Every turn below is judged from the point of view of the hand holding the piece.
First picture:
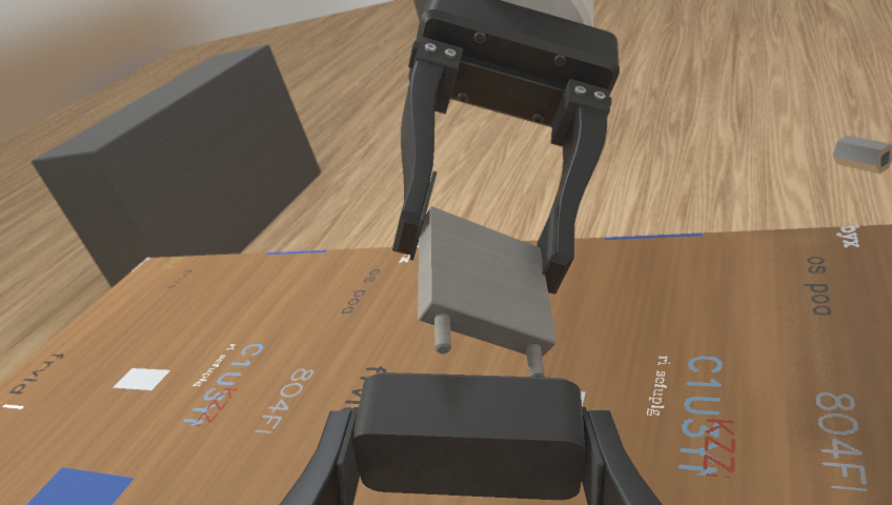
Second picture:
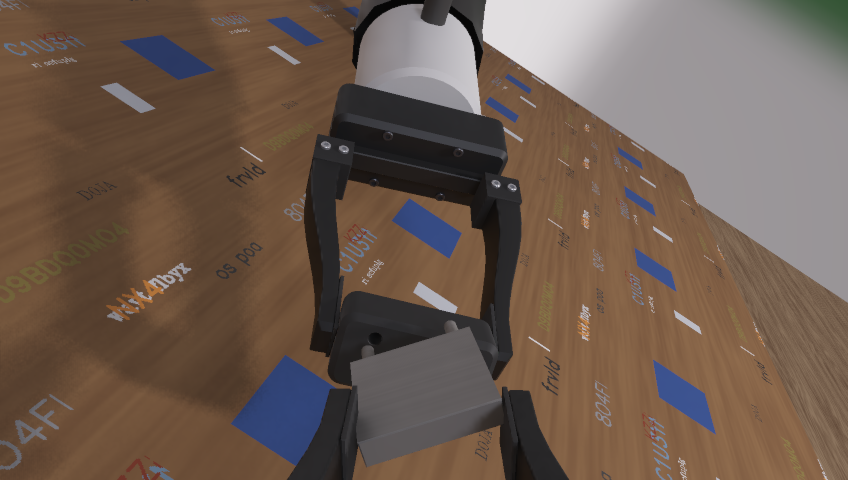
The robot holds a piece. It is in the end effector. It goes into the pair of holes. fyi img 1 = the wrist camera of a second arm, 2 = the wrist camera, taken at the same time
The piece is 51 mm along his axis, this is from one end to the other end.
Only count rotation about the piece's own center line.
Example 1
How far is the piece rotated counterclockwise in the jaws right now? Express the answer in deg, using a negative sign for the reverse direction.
14
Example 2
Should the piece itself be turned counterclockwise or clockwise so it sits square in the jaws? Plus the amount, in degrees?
clockwise, 14 deg
